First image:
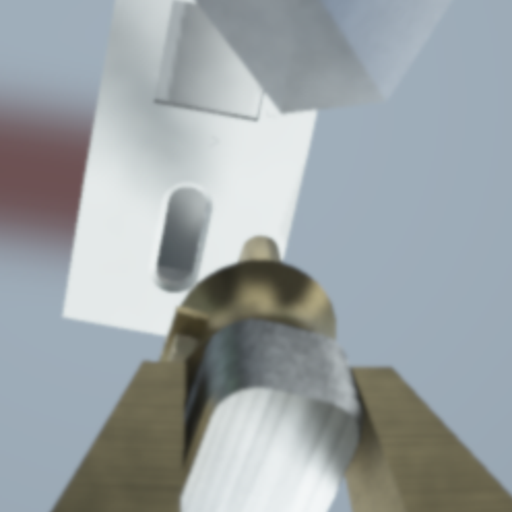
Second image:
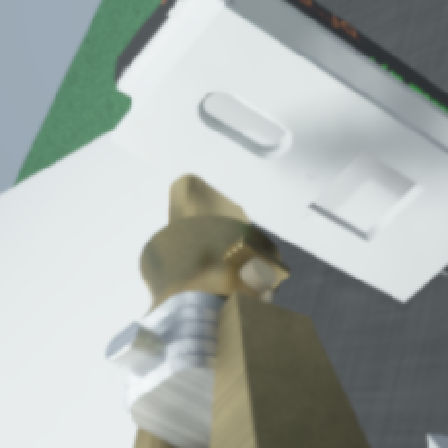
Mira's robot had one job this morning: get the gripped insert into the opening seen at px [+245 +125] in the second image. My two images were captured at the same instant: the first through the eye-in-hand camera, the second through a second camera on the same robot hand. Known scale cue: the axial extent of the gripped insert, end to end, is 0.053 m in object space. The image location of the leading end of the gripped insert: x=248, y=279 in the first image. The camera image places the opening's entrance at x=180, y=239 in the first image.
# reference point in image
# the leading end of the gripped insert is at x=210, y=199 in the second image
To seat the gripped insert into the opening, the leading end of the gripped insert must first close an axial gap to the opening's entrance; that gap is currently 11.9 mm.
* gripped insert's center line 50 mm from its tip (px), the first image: x=266, y=457
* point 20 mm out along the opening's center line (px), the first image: x=178, y=285
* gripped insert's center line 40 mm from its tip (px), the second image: x=212, y=353
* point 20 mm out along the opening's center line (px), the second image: x=252, y=187
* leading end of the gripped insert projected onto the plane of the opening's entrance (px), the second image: x=208, y=163
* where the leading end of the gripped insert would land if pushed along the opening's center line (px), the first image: x=244, y=252
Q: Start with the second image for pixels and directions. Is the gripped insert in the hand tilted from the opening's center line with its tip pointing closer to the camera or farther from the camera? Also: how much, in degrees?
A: farther, 1°
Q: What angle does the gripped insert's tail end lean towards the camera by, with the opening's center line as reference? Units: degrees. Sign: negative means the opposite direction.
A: 1
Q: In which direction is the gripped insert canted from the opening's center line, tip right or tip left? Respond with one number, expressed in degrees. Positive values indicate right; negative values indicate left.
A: 1
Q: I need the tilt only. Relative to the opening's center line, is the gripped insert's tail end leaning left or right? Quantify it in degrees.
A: left, 1°
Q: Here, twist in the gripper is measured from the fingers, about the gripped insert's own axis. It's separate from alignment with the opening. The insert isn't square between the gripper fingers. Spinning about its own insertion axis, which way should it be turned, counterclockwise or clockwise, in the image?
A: counterclockwise
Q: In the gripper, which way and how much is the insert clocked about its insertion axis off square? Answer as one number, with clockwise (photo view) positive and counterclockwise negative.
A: 14°
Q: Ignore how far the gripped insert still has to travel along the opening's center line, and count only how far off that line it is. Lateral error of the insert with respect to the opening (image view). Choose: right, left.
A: Left
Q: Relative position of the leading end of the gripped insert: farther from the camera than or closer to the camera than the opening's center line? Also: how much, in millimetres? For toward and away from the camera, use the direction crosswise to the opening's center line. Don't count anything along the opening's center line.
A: farther, 8.6 mm
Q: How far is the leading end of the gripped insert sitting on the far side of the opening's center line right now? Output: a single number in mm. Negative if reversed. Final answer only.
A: 8.6
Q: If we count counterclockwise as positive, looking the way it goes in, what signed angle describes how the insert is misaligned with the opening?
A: -5°
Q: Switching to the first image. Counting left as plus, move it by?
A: 11.2 mm
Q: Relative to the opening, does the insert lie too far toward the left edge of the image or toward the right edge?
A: It lies too far toward the right edge.
